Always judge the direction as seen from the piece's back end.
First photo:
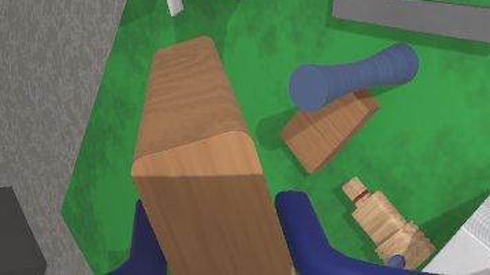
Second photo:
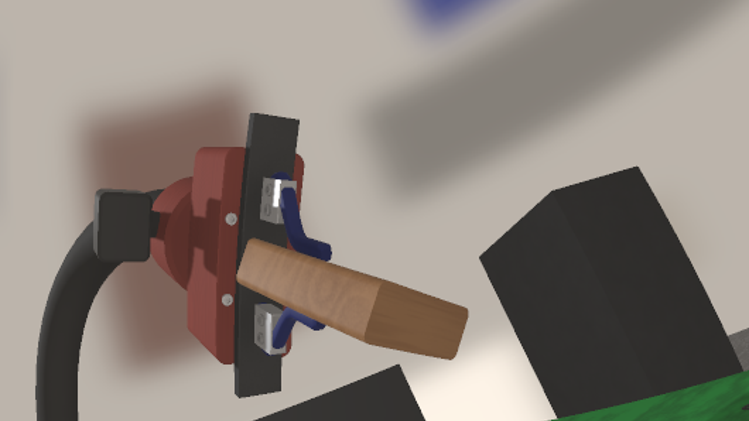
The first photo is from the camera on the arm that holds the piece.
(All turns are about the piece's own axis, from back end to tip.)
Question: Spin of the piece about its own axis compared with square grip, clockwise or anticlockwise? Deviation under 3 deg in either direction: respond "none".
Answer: anticlockwise
